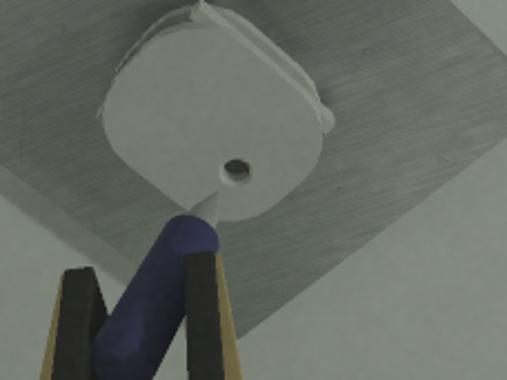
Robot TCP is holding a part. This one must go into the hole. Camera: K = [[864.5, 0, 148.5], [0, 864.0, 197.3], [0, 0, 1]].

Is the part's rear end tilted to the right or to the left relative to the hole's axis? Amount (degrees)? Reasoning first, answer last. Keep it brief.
Tip at x=217, y=192
50 mm back along its center line: x=128, y=350
If it were straight, that would be at x=197, y=358
The difference has a component of 69.9 px to the left
At about 6.08 px/mm, that's 69.9 / 6.08 = 11.5 mm
Its rear end leans asin(11.5 / 50) = 13° that way, so its tip points to the right
=> 13° left
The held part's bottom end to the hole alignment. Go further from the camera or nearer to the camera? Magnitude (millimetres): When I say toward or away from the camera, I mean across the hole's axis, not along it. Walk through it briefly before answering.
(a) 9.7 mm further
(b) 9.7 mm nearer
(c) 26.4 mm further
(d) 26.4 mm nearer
Tip at x=217, y=192, hole at x=235, y=172
Gap along the axis ≈ 24.8 mm
Pushed straight in, it lands at x=223, y=135
Its miss has a component of 35.3 px nearer to the camera
Scale that way ≈ 3.64 px/mm
Offset = 35.3 / 3.64 = 9.7 mm
=> a
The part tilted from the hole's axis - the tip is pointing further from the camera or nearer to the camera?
nearer
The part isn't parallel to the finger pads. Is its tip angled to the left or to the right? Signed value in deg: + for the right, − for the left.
19
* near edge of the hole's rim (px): x=236, y=161
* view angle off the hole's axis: 31°
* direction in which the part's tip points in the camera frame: [0.36, -0.53, 0.77]
